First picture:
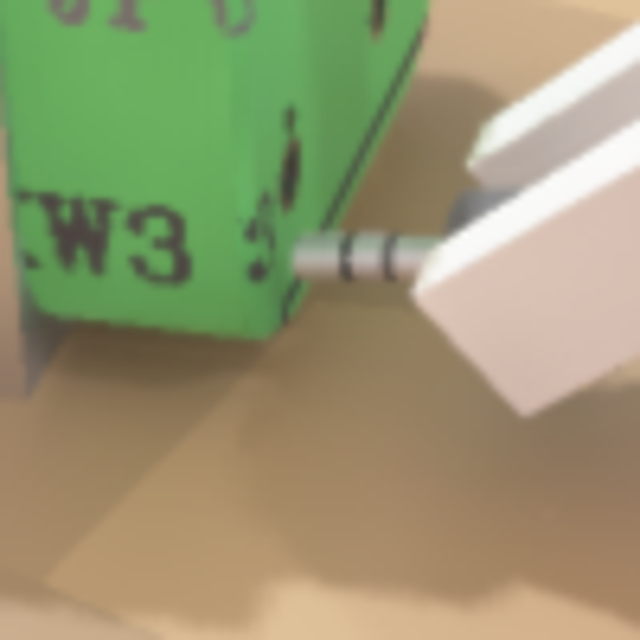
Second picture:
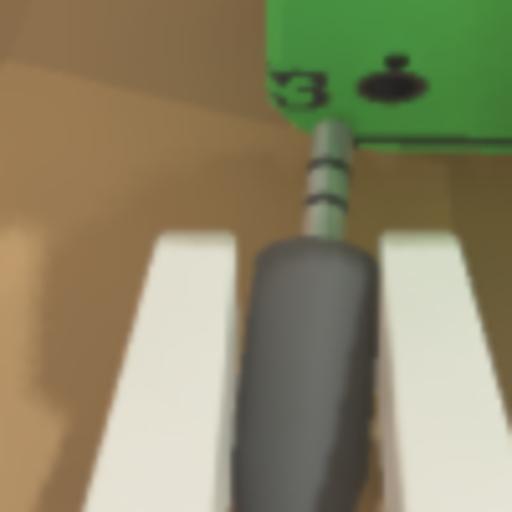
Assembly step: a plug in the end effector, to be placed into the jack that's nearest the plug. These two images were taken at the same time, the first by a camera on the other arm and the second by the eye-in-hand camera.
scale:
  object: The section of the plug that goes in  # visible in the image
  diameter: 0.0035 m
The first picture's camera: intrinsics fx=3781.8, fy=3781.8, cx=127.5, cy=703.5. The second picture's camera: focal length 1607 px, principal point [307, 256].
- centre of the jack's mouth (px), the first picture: [289, 175]
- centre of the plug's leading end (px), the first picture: [296, 257]
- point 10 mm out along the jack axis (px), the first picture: [417, 189]
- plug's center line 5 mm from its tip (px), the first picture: [357, 258]
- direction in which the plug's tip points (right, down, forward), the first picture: [-0.89, -0.06, 0.45]
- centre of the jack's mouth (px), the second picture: [391, 87]
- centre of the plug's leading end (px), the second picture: [334, 127]
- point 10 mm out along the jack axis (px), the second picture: [394, 200]
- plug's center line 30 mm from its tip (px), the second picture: [298, 456]
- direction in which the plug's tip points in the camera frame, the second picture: [0.10, -0.85, 0.52]
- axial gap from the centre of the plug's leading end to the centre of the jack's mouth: 1.7 mm
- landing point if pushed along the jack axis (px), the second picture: [333, 109]
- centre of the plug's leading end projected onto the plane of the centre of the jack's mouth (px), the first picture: [276, 255]
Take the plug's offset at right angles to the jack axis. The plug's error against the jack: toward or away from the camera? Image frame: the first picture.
Toward
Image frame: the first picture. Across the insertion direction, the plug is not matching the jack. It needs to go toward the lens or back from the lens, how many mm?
Back from the lens, 1.4 mm.
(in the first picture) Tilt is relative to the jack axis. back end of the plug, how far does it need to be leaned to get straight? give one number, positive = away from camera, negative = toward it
+10.6°
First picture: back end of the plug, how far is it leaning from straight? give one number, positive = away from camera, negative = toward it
-10.6°
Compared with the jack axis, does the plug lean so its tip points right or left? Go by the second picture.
right
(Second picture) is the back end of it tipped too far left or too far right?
left
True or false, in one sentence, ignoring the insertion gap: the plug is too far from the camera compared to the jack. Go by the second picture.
True, it is too far from the camera.
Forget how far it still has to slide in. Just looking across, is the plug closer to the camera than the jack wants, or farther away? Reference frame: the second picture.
farther away
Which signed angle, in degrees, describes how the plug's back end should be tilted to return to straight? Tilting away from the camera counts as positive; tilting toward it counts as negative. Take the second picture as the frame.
+10.7°
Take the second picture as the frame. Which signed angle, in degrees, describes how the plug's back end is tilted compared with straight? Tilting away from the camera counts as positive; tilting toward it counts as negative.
-10.7°
